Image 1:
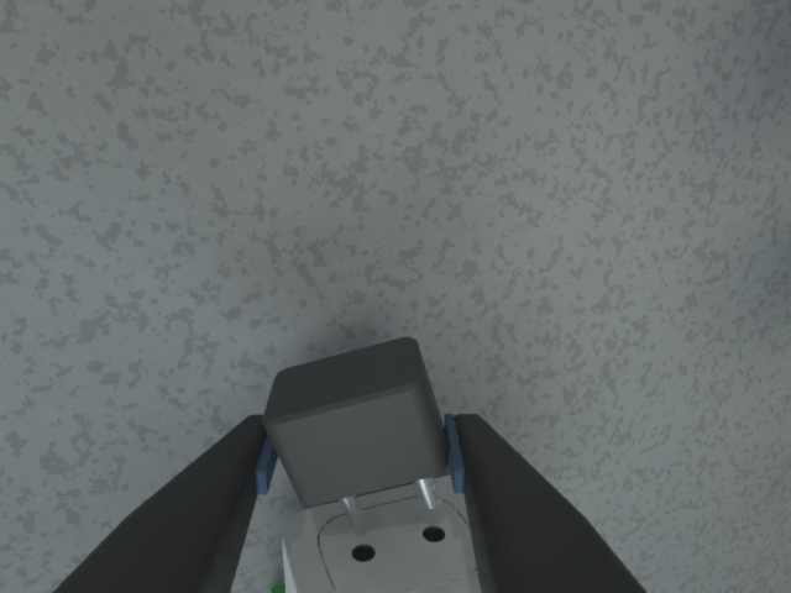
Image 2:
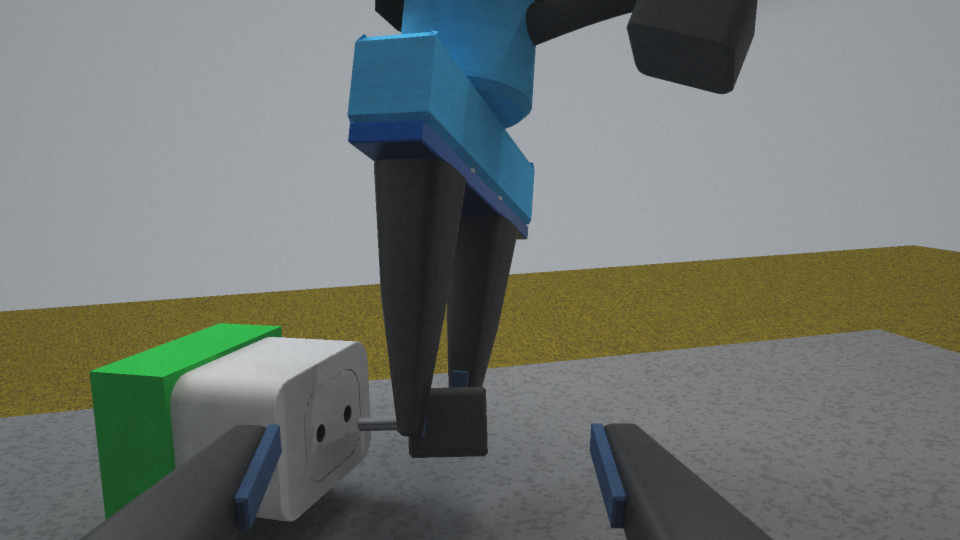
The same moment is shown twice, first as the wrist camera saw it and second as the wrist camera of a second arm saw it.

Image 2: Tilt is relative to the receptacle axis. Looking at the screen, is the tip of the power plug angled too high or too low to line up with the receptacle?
Too low

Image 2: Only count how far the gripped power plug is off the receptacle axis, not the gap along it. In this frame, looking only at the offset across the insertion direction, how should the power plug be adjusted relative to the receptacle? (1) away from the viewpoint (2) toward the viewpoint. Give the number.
2

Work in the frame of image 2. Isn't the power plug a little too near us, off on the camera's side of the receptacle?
No

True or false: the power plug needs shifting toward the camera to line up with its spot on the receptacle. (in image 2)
True

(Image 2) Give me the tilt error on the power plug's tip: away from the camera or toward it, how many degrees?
Toward the camera, 16°

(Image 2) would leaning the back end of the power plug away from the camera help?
no

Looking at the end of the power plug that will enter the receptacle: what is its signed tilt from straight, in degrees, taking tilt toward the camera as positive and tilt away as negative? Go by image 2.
16°
